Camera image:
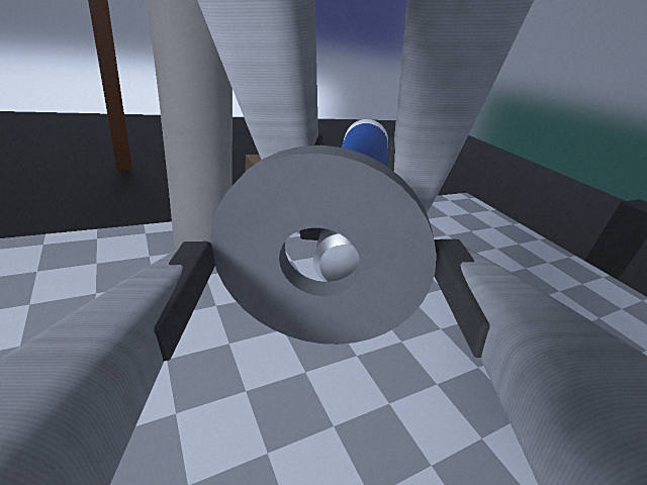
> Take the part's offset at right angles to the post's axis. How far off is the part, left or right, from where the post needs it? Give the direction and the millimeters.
6.5 mm left
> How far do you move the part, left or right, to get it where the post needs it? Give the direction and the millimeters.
6.5 mm right
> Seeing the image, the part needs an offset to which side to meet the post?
The right
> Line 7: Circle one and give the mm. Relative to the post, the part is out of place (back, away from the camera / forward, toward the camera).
Forward, toward the camera, 4.1 mm
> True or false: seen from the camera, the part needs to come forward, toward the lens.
False
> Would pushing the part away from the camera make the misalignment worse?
No
